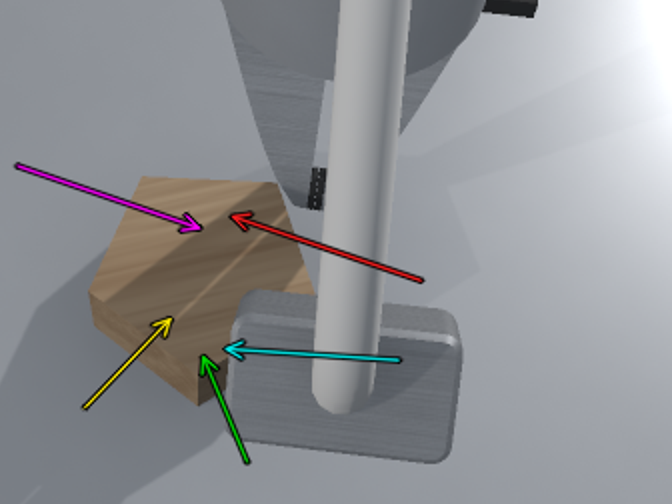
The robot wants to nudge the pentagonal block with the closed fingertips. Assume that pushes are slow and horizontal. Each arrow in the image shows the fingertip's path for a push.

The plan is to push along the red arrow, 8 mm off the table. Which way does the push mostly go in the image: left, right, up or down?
left

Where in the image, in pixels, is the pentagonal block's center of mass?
(204, 281)

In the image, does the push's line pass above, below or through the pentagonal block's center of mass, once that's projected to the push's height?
Above it

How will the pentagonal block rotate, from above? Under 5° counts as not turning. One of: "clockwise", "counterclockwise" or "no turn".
counterclockwise
